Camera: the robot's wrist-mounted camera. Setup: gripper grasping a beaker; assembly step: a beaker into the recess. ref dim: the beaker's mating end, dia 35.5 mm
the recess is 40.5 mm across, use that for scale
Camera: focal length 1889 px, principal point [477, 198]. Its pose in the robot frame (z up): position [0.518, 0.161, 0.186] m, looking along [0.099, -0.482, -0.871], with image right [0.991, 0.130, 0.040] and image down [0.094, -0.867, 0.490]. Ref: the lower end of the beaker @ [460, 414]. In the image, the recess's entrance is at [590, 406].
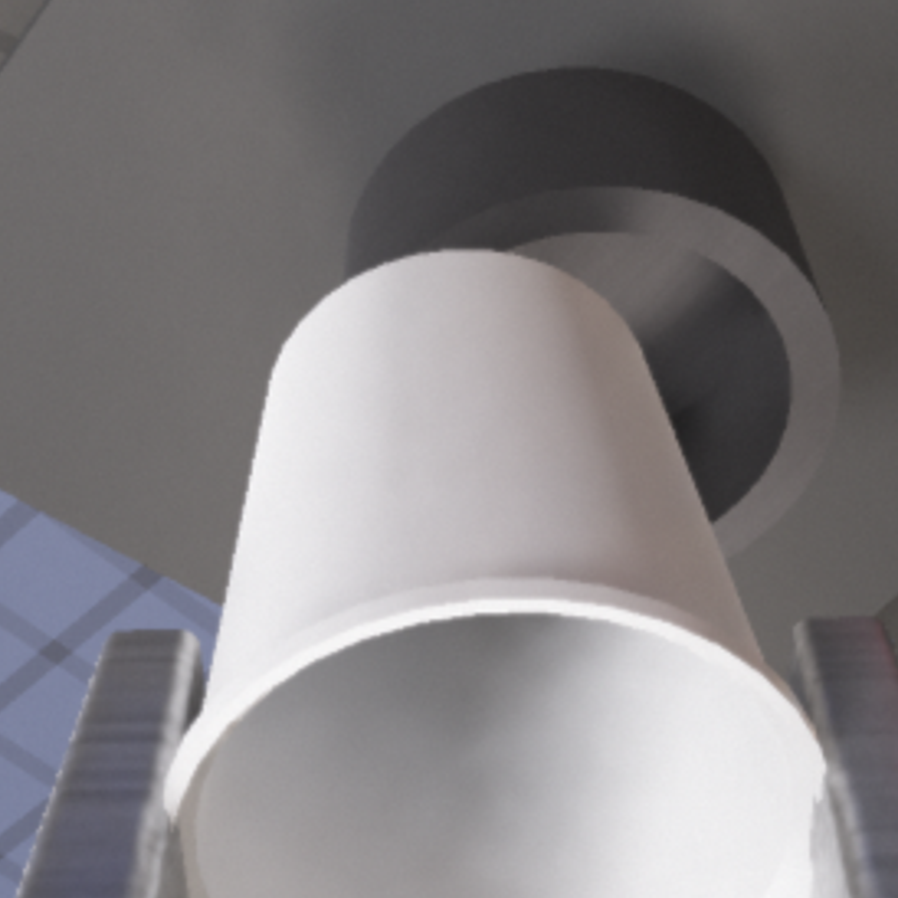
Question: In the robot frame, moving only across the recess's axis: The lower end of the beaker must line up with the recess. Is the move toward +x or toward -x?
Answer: +x
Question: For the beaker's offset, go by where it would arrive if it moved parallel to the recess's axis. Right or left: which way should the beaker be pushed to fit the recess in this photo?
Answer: It should be pushed to the right.
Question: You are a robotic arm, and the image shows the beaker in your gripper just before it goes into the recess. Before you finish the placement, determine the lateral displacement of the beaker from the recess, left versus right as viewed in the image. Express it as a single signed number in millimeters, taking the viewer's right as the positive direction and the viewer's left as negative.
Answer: -12.5 mm
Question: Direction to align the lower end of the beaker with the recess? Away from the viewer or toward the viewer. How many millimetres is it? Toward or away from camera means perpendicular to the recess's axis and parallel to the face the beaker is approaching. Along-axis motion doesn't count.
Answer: away, 9.3 mm
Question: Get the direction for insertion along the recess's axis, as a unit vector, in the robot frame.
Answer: [0.00, 0.00, -1.00]
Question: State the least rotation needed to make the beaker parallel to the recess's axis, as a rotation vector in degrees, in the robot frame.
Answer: [0, -1, 0]
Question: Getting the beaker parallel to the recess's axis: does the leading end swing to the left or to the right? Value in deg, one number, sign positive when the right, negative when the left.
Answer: +1.1
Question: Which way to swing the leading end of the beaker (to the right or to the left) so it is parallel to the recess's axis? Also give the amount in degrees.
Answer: right, 1.1°
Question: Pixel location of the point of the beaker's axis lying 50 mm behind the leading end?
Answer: [497, 843]
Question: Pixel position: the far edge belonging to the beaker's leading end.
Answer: [479, 560]
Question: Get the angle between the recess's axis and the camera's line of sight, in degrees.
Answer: 36.1°
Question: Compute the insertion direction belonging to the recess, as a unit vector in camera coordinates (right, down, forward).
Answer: [-0.04, -0.49, 0.87]
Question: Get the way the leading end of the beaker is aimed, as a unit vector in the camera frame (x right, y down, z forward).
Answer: [-0.06, -0.50, 0.87]
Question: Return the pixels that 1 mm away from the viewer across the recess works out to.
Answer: 8.1
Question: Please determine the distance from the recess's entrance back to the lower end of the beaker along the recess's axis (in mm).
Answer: 11.8 mm
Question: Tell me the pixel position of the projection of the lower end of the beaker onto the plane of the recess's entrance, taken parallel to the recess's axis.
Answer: [456, 342]
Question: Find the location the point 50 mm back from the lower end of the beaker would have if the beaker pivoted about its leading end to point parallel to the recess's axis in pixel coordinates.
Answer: [483, 840]
